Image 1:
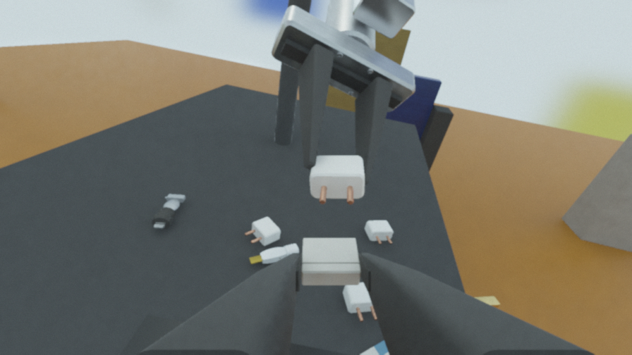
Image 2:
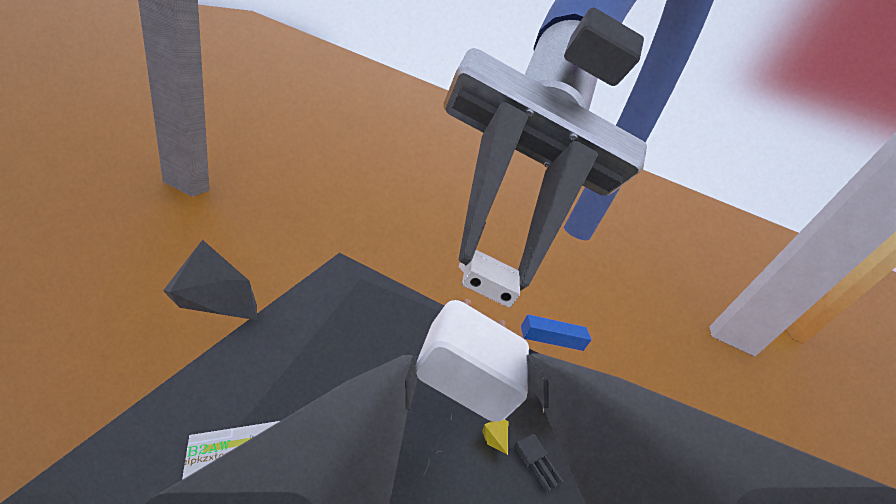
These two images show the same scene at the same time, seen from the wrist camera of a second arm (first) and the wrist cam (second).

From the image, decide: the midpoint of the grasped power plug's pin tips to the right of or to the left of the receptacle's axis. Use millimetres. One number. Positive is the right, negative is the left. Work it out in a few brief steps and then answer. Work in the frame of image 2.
Tip at (484, 312), receptacle at (490, 289)
Gap along the axis ≈ 31.2 mm
Pushed straight in, it lands at (487, 275)
Its miss has a component of 4.4 px to the left
Scale that way ≈ 1.85 px/mm
Offset = 4.4 / 1.85 = 2.4 mm
Answer: -2.4

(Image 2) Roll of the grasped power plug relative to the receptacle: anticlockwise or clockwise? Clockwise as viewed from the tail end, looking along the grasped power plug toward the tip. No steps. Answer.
Clockwise

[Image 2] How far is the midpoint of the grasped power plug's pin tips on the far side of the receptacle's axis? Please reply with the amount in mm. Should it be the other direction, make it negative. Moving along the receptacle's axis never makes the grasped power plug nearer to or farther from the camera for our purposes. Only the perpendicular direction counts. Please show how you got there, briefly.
Image 2: tip at (484, 312), receptacle at (490, 289)
Image 1: tip at (336, 202), receptacle at (329, 244)
Let g be the gap along the axis, d the offset away from image 2's camera, and s the offset to the right in image 2
s ≈ -2.4 mm
In image 2 it looks 10.8 mm out along the axis: 0.58 g + 0.81 d + 0.01 s = 10.8
In image 1 it looks 27.6 mm out along the axis: 0.74 g - 0.59 d + 0.33 s = 27.6
Solving: g = 31.2 mm, d = -9.0 mm
Answer: -9.0

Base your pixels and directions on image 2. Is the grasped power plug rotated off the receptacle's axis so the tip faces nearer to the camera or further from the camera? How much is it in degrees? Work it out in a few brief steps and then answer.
If it were straight, the grasped power plug would be seen about 39° from end-on
It's seen about 36° from end-on
Its tail end leans 39 - 36 = 3° nearer to the camera, so its tip points further from the camera
Answer: 3° further

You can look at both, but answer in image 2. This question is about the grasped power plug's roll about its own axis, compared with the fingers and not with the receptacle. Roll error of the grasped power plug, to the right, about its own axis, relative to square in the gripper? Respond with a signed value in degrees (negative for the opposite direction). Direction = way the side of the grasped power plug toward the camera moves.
30
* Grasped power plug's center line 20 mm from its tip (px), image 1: (337, 185)
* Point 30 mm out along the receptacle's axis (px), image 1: (327, 211)
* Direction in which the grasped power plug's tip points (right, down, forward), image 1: [-0.09, 0.56, -0.82]
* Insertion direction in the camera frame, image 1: [0.00, 0.55, -0.84]
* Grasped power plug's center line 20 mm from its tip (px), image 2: (478, 340)
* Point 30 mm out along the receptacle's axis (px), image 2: (488, 326)
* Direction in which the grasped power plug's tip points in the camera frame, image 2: [0.21, -0.44, 0.87]
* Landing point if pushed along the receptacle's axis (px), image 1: (339, 235)

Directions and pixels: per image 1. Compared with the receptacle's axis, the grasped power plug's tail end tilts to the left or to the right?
Right

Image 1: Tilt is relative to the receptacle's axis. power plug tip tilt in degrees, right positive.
-5
